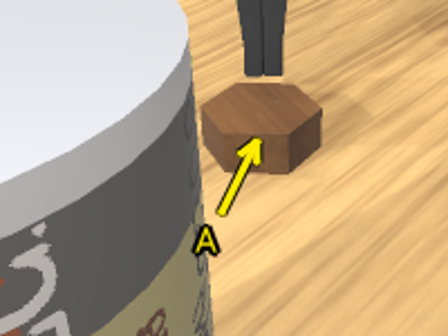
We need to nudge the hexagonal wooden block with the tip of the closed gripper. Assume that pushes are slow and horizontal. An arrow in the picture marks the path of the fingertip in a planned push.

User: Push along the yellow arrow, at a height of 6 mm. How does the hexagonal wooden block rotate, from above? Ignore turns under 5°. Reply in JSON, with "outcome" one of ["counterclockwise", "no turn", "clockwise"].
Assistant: {"outcome": "no turn"}
